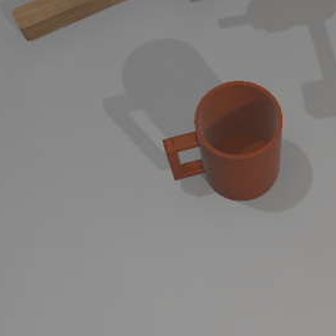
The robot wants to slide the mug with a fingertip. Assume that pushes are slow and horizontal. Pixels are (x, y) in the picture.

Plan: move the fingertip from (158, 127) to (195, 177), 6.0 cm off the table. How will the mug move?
It slides, and turns counterclockwise by about 30° (seen from above).
